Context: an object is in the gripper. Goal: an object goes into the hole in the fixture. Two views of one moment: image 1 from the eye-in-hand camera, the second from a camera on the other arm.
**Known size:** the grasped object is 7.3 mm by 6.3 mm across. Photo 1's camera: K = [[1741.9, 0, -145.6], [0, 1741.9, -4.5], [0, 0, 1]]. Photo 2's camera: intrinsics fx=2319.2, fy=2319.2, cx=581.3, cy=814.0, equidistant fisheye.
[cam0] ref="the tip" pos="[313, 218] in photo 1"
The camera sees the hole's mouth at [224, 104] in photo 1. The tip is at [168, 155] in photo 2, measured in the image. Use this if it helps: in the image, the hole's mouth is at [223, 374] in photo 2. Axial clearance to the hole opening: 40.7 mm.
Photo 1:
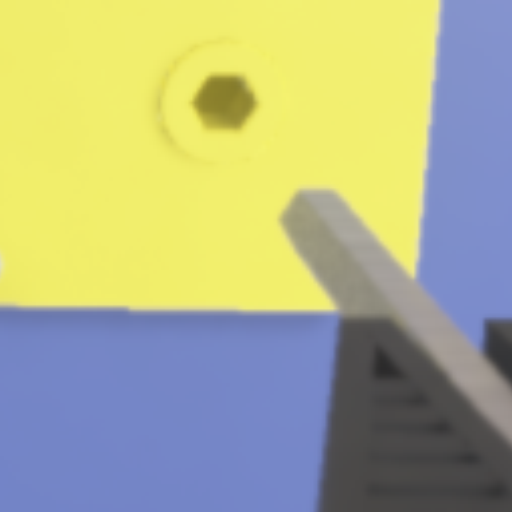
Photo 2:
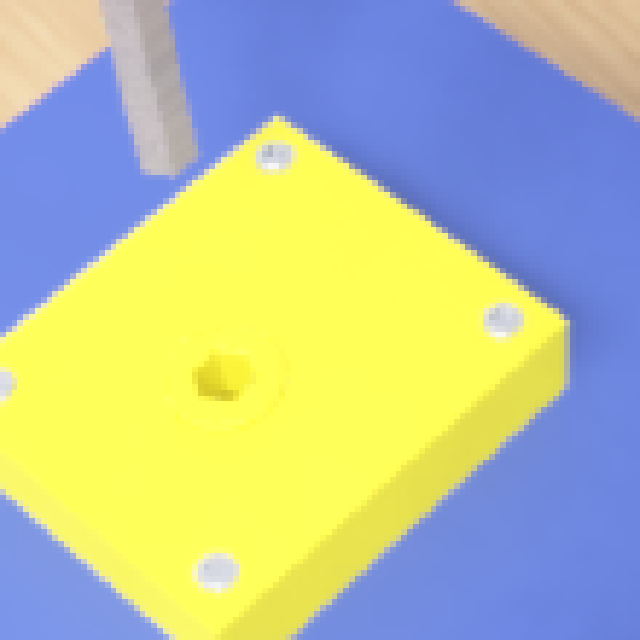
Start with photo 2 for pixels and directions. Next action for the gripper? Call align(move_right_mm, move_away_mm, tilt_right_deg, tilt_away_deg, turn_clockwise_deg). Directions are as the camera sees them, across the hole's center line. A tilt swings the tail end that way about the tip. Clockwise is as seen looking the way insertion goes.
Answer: align(0.3, 0.0, 0, 0, 0)
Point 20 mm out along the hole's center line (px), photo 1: [262, 153]
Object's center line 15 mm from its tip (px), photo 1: [357, 274]
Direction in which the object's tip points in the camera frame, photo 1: [0.00, -0.20, 0.98]
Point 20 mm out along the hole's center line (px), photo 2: [198, 272]
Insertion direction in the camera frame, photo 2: [0.01, 0.42, 0.91]
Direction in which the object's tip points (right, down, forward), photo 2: [0.02, 0.41, 0.91]
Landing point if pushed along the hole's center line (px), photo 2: [221, 374]
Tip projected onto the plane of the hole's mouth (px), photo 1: [226, 105]
